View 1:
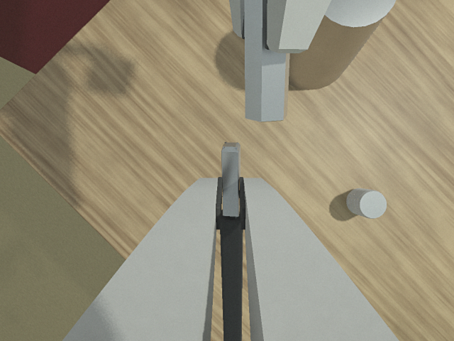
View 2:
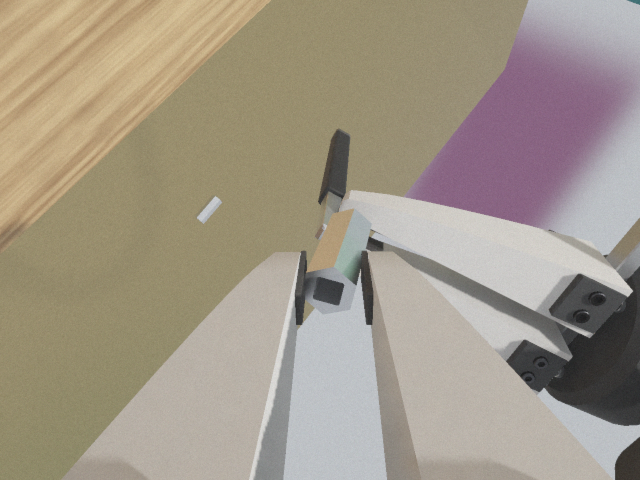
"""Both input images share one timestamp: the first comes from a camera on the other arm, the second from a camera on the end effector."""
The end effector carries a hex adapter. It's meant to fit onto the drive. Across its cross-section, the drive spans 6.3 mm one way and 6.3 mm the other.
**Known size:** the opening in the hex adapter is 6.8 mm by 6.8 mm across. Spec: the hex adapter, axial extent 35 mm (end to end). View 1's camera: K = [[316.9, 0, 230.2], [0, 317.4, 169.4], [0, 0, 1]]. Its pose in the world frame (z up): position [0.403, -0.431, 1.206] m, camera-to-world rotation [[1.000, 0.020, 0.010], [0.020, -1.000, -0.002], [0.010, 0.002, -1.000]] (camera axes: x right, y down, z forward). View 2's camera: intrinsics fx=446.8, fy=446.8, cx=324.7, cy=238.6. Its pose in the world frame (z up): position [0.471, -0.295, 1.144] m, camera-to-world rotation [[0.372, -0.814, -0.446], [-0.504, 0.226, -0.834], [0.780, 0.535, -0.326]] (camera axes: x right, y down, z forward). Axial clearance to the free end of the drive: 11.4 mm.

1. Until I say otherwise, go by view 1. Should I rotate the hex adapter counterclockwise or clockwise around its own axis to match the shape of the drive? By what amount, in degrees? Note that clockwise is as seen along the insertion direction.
clockwise, 18°
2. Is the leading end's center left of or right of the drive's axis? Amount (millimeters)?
right, 12 mm
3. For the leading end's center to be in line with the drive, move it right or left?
left
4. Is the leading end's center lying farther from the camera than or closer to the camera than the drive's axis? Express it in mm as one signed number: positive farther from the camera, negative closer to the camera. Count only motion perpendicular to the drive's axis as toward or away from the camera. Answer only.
-3
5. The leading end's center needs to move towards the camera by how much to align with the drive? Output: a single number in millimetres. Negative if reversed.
-3
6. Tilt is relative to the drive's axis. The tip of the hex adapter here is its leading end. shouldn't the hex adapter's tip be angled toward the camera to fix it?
no
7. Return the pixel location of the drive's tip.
[230, 144]
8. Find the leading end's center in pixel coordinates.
[266, 117]
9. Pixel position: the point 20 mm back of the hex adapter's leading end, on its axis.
[267, 51]
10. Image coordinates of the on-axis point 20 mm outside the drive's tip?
[230, 88]
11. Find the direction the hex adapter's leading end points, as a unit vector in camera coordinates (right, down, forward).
[0.03, 0.93, 0.38]
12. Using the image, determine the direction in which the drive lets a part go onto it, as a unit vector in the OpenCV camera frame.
[0.01, 0.87, 0.49]
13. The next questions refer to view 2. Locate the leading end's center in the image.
[349, 228]
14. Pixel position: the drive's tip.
[326, 236]
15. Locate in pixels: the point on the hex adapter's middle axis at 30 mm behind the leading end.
[332, 279]
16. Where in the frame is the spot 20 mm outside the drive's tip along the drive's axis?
[321, 267]
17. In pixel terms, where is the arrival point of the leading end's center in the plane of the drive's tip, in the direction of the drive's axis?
[350, 212]
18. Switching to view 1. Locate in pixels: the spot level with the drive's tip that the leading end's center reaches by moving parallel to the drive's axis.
[264, 149]
